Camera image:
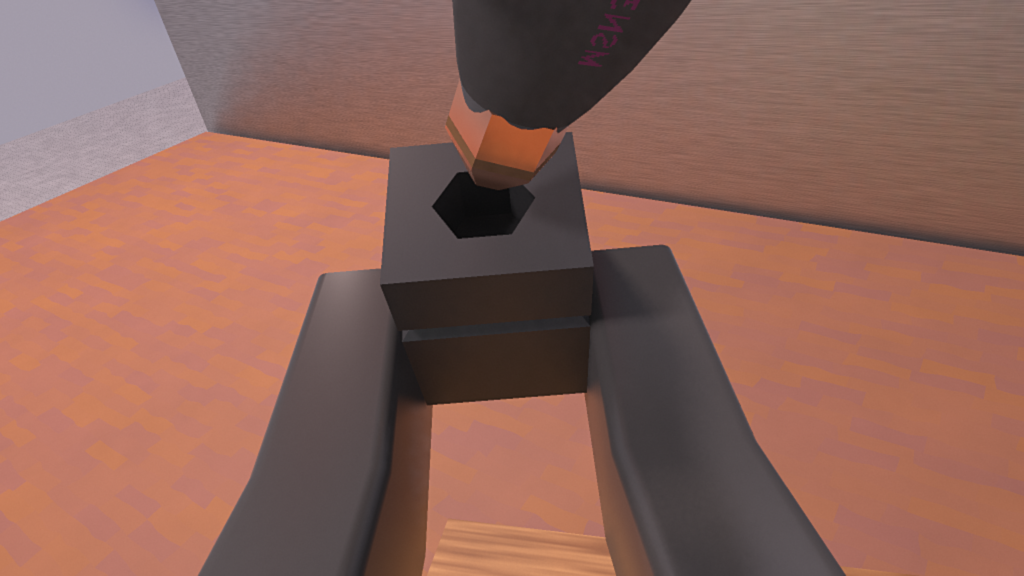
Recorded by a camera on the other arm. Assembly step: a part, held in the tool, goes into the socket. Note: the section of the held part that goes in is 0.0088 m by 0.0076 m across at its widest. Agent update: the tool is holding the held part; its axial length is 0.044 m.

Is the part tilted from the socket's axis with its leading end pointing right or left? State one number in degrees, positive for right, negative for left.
-21.1

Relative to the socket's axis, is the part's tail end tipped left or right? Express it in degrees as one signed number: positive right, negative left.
+21.1

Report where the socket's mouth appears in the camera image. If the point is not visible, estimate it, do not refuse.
(483, 202)

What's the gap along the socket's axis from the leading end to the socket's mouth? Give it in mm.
4.0 mm

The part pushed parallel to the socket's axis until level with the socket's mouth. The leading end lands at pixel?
(492, 206)

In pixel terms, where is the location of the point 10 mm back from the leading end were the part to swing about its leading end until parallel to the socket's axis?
(474, 68)

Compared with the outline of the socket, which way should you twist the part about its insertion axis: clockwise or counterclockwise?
Twist it counterclockwise.

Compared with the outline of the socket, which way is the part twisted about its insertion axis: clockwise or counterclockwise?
It's twisted clockwise.

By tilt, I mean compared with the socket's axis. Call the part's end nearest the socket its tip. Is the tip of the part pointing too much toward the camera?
No

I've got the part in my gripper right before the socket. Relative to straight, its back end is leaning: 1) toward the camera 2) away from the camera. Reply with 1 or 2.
1

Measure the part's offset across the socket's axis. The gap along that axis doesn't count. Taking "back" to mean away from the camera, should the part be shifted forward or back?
back

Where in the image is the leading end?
(488, 173)

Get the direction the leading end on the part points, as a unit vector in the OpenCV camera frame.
[-0.30, 0.54, 0.78]

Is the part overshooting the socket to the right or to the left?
right
